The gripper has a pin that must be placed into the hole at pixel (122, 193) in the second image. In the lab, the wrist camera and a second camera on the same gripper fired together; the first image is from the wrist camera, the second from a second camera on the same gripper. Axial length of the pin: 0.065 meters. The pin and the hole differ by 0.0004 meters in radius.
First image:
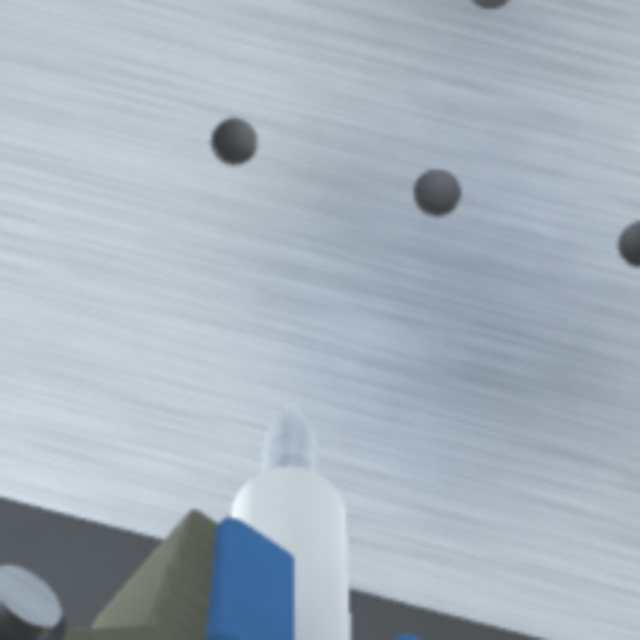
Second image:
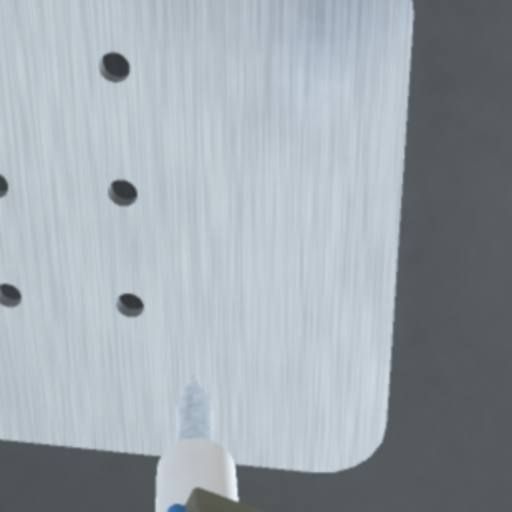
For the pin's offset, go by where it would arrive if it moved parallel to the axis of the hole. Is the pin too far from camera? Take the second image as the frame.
Yes
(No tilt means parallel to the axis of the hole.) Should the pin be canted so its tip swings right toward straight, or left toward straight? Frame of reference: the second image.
Right
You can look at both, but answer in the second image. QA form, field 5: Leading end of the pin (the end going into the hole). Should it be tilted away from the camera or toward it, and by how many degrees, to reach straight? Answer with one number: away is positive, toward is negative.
-11.5°
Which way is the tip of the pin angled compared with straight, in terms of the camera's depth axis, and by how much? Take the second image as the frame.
Away from the camera, 11.5°
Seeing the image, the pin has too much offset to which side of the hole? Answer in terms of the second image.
The right
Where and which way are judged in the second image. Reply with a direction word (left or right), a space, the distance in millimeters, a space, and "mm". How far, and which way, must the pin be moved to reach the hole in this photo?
left 21.9 mm
